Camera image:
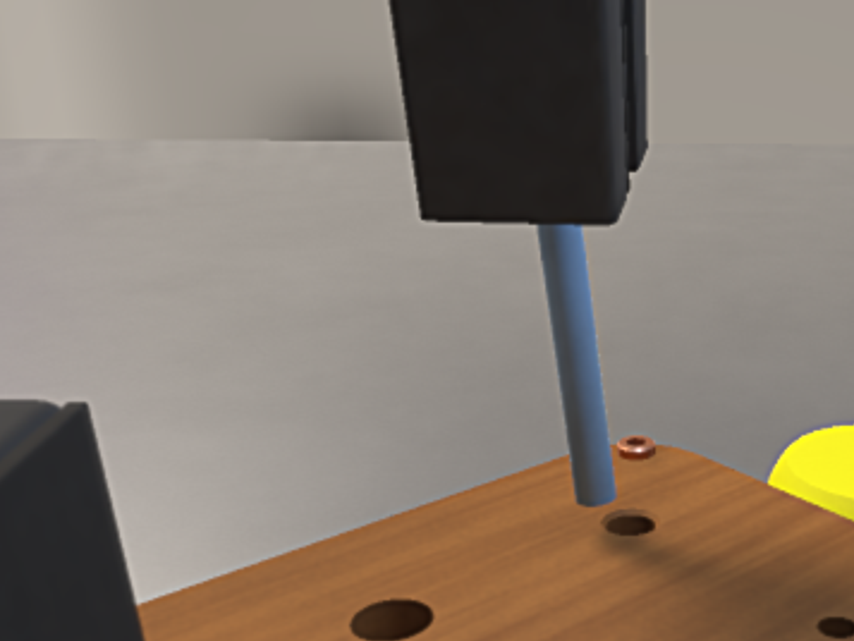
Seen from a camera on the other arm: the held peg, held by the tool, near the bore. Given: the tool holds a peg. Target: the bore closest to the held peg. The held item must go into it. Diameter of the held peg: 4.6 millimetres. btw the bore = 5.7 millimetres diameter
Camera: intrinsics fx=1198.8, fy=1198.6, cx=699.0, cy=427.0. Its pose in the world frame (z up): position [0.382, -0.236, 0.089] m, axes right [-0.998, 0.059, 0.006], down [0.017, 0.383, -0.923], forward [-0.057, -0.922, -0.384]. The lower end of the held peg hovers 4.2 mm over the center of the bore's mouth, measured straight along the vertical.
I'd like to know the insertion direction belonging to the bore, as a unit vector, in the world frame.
[0.00, 0.00, -1.00]
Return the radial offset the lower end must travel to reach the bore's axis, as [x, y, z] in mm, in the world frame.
[-3.8, -2.1, 0.0]
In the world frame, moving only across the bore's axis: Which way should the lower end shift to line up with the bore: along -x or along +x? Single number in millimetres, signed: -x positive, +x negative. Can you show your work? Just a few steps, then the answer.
Move right ≈ 3.8 mm, along [-1.00, -0.02, 0.00]
Move to the far side ≈ 2.0 mm, along [0.02, -1.00, 0.00]
x: 3.8 × -1.0 + 2.0 × 0.02 = -3.8 mm
Final answer: 3.8
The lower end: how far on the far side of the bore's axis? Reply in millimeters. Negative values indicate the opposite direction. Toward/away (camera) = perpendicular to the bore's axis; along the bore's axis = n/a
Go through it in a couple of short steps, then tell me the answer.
Lower end at (596, 497), bore at (630, 521)
Gap along the axis ≈ 4.2 mm
Pushed straight in, it lands at (597, 531)
Its miss has a component of 8.3 px to the near side
Scale that way ≈ 4.07 px/mm
Offset = 8.3 / 4.07 = 2.0 mm
Final answer: -2.0
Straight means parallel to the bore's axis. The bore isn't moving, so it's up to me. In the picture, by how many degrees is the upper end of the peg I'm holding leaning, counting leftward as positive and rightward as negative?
5°
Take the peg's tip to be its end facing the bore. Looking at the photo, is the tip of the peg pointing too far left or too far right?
It's pointing too far right.
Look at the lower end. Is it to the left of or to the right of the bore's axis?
Left
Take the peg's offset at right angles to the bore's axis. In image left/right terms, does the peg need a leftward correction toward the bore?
No
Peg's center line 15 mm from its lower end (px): (578, 370)
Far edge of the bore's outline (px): (630, 510)
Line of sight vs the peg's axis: 65°
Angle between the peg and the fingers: 8°
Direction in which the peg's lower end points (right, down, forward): [0.09, 0.92, 0.38]
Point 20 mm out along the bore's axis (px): (627, 355)
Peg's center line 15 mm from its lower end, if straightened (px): (592, 369)
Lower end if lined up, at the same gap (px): (630, 488)
